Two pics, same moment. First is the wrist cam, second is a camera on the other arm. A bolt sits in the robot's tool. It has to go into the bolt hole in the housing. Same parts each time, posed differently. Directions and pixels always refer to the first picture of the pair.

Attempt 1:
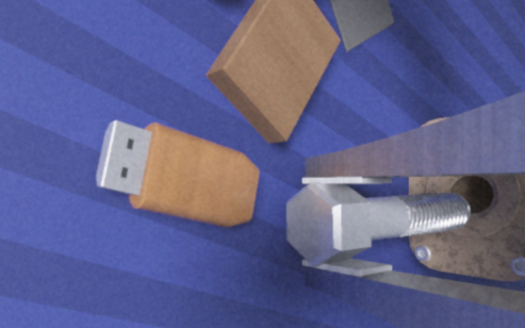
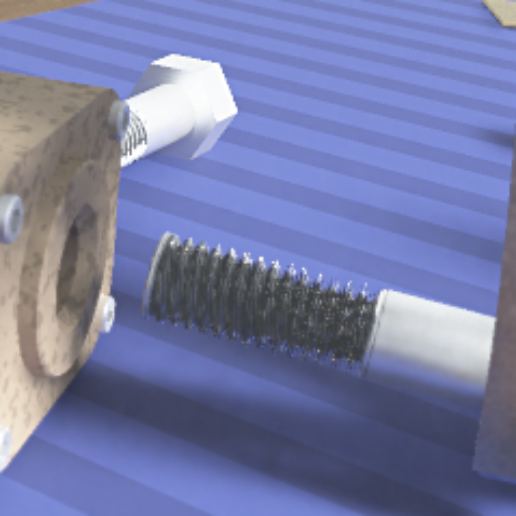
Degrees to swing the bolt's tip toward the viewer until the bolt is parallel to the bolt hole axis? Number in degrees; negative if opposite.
-6.0
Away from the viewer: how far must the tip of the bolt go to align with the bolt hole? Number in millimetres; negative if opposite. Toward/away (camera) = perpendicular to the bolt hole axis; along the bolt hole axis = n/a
-1.3
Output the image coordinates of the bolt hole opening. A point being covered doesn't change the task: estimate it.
[468, 194]

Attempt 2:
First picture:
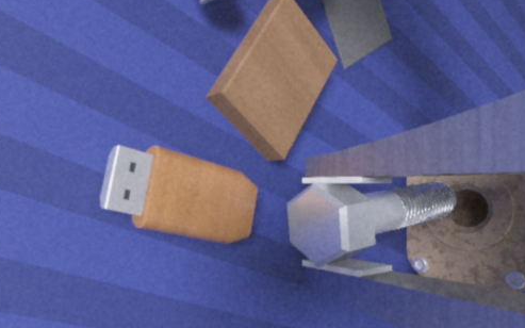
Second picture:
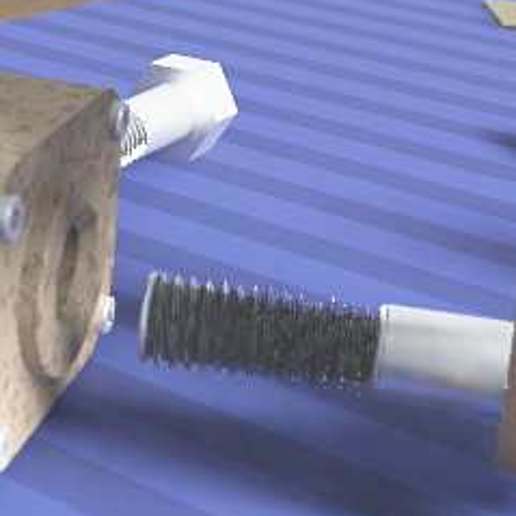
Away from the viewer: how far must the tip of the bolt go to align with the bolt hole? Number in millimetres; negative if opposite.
-3.0
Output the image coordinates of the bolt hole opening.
[463, 208]

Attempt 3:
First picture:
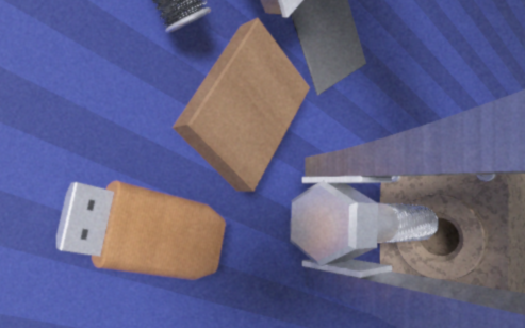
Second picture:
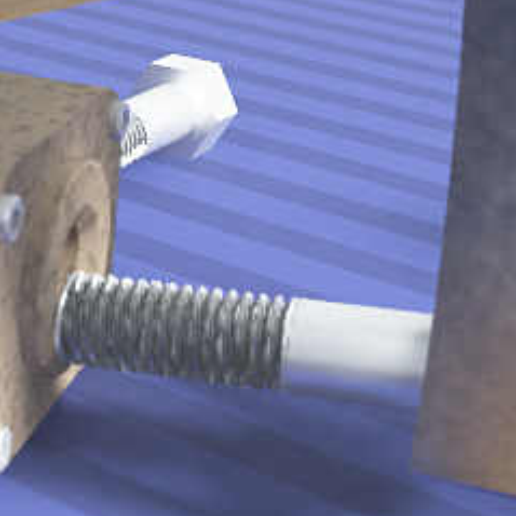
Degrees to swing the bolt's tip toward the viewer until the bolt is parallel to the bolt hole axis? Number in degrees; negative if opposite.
5.1
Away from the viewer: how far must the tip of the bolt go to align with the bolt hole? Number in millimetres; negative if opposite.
-3.8
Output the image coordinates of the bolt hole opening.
[435, 236]

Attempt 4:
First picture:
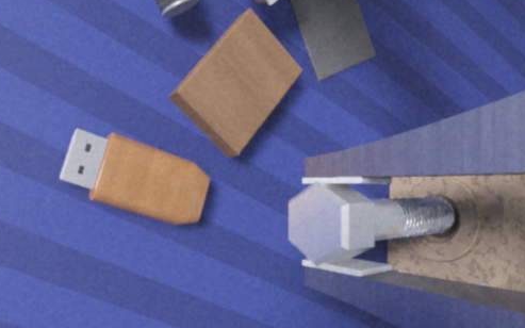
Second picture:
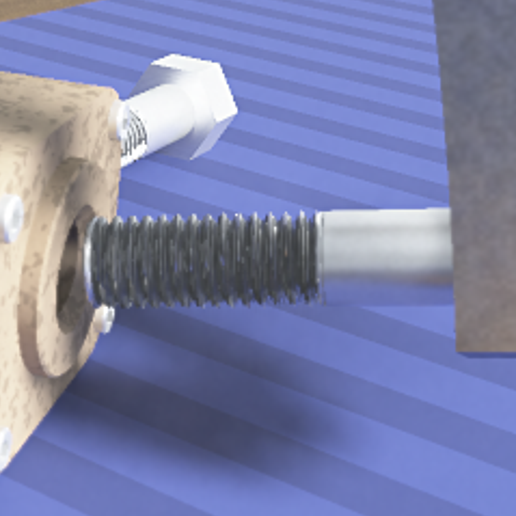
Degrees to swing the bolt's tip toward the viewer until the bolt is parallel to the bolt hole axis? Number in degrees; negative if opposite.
9.9
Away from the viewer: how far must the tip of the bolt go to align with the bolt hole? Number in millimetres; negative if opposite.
1.8
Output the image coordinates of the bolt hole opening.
[435, 218]

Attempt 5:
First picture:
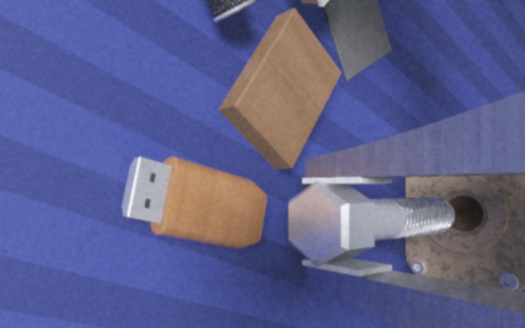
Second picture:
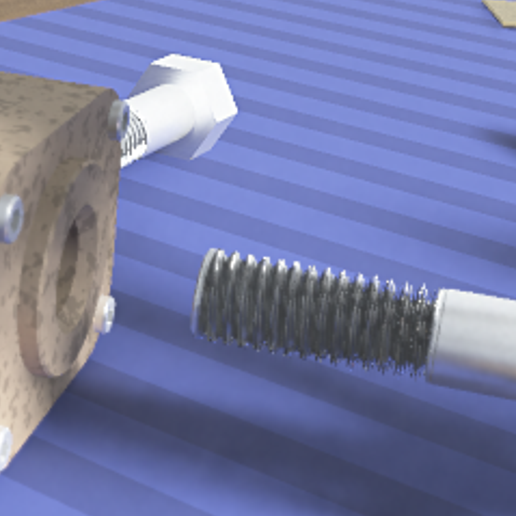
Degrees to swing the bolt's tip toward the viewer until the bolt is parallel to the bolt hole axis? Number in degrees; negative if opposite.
0.0
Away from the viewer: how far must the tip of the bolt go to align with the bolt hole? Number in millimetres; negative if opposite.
0.0
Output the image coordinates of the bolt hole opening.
[460, 213]
